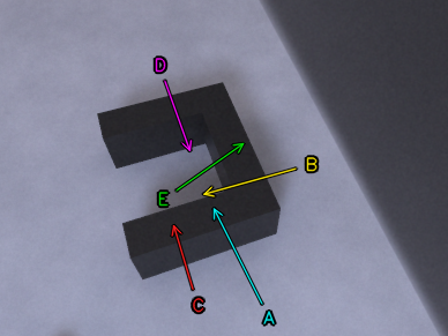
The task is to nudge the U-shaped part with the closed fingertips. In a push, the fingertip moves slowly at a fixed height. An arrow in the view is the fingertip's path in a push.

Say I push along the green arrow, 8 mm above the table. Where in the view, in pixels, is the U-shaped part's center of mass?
(198, 169)

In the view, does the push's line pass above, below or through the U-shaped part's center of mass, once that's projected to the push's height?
Through it

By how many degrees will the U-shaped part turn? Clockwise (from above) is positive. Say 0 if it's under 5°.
0
